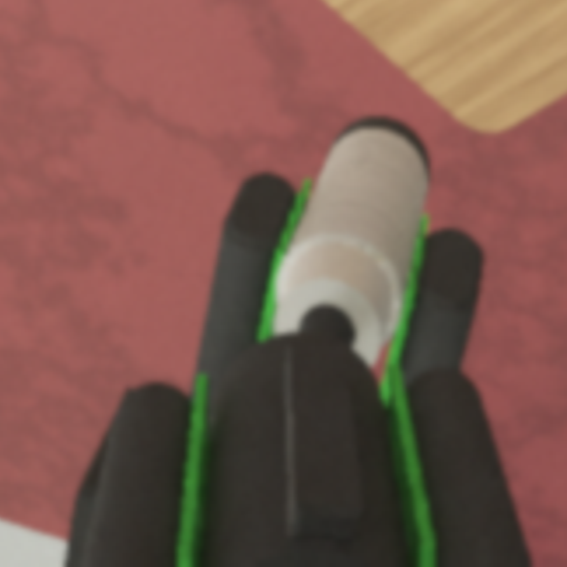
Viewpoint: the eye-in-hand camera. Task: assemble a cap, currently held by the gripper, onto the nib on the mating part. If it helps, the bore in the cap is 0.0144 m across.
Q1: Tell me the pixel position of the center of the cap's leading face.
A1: (298, 416)

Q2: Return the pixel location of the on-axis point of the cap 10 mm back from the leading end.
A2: (301, 482)

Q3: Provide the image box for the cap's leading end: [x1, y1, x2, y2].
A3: [211, 329, 385, 503]

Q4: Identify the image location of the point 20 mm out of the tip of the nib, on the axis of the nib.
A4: (280, 479)

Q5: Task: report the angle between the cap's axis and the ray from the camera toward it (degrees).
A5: 30.1°

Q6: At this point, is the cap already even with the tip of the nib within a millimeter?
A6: No

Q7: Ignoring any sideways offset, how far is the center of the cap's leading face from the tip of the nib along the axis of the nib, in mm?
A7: 9.3 mm

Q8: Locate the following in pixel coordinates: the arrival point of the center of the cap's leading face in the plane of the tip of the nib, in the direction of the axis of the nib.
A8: (315, 363)

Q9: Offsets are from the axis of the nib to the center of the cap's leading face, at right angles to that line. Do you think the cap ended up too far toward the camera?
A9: No

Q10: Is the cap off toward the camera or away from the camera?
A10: away from the camera

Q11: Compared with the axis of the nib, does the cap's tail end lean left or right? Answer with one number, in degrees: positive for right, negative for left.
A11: 11.5

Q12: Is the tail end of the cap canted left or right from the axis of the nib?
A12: Right

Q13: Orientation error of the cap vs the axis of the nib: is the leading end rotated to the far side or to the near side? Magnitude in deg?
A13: Far side, 3.8°
